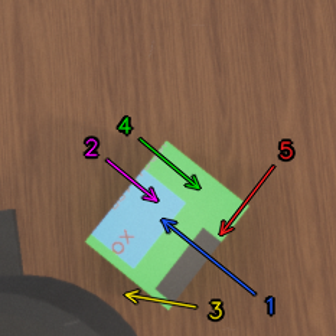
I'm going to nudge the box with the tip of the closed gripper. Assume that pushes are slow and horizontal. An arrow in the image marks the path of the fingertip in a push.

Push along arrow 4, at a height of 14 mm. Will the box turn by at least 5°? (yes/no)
yes
